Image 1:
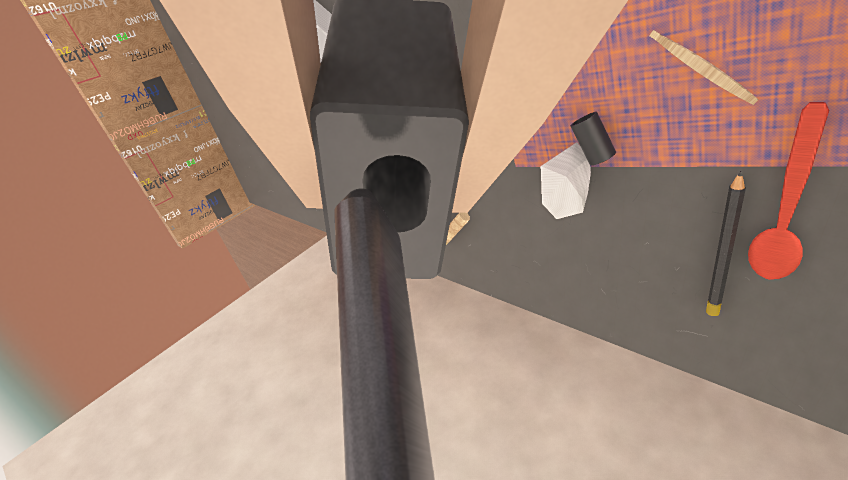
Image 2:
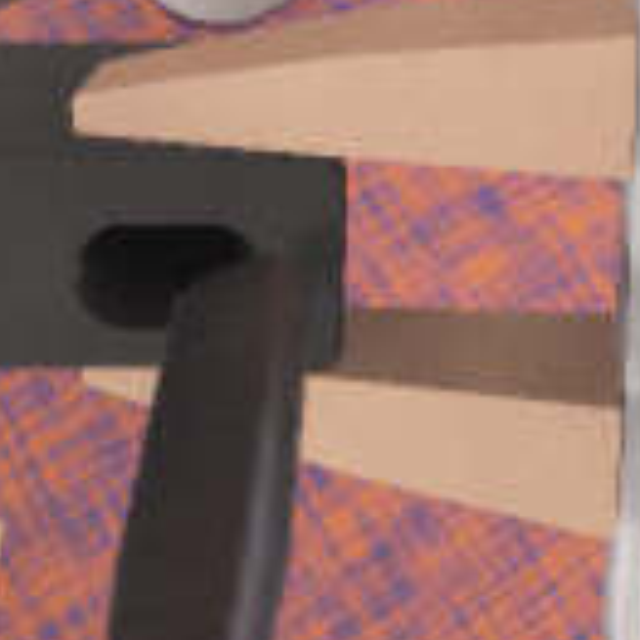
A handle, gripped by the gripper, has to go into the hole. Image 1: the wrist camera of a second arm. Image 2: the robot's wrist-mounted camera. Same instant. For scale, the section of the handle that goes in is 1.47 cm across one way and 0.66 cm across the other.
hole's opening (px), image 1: (396, 197)

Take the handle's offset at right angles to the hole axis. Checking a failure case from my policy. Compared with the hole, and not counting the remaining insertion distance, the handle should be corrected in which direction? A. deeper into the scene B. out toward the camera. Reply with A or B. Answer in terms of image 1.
A
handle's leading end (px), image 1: (367, 206)
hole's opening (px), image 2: (167, 277)
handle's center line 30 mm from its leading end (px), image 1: (386, 404)
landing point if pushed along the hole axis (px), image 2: (248, 235)
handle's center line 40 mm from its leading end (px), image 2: (203, 550)
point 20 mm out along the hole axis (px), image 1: (395, 287)

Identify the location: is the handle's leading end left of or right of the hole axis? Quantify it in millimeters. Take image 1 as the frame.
left, 4.9 mm
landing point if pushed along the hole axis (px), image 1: (370, 160)
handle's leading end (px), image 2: (246, 279)
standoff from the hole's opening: 10.8 mm

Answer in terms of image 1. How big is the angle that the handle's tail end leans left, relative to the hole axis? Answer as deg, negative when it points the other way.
-7.0

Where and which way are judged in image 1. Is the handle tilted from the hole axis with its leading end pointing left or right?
left

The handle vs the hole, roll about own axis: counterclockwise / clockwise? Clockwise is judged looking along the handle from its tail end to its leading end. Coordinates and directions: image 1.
counterclockwise
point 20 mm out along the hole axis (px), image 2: (154, 366)

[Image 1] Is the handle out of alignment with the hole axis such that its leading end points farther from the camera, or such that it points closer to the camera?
closer

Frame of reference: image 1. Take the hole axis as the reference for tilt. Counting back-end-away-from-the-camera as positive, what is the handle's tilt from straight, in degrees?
3.7 degrees
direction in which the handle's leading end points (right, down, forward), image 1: [-0.15, -0.81, 0.56]

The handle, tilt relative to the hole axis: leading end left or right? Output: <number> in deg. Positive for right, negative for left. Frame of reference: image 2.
3.1

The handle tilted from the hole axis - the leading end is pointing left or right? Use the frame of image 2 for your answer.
right

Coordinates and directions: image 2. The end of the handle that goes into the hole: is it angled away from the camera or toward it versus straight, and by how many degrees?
Toward the camera, 7.3°

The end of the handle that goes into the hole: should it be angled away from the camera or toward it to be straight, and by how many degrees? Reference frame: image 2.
Away from the camera, 7.3°
